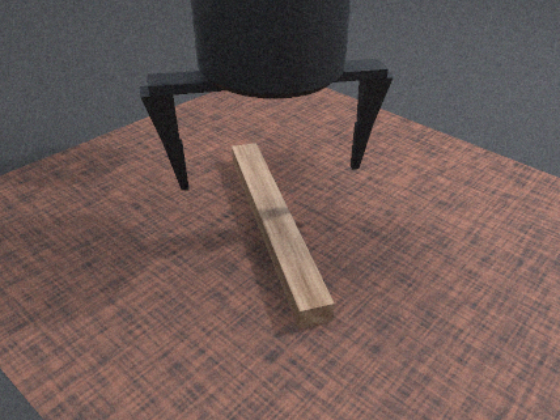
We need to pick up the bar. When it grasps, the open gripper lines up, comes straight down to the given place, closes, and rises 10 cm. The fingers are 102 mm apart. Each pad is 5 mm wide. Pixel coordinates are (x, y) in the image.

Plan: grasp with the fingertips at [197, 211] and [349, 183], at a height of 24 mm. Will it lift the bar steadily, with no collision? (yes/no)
no
